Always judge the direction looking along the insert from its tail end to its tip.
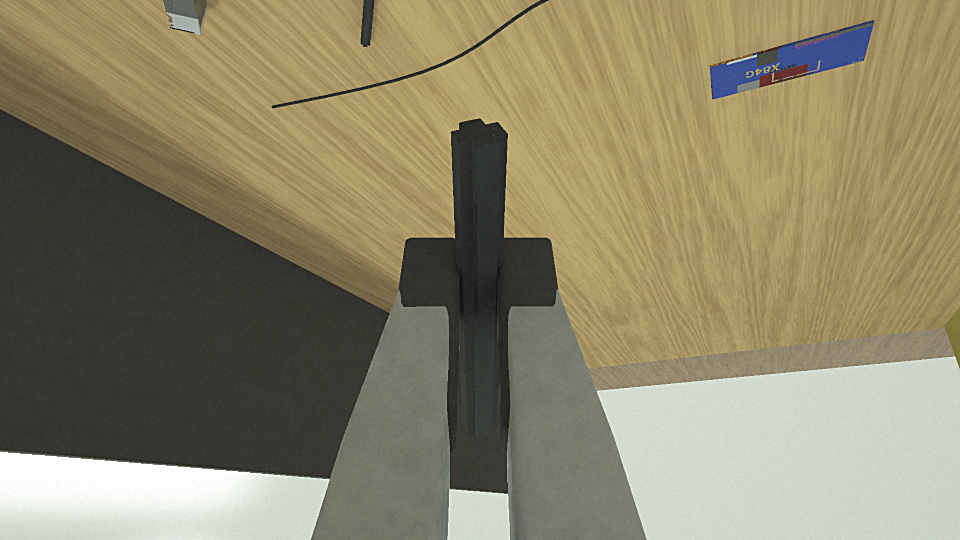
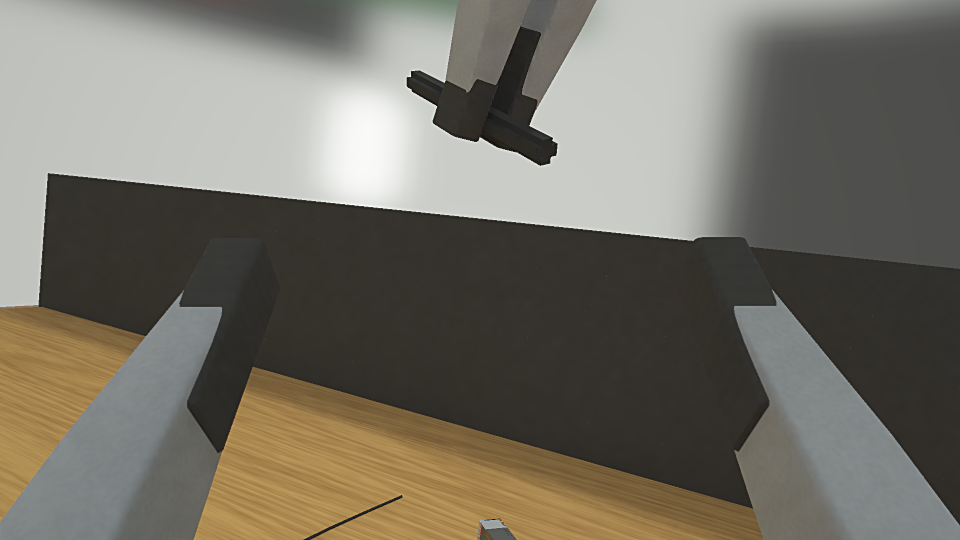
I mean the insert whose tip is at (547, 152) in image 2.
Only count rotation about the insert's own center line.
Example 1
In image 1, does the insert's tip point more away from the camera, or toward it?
toward
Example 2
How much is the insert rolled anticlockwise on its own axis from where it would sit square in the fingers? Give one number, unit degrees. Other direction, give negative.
-22
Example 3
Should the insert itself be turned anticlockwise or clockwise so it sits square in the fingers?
anticlockwise
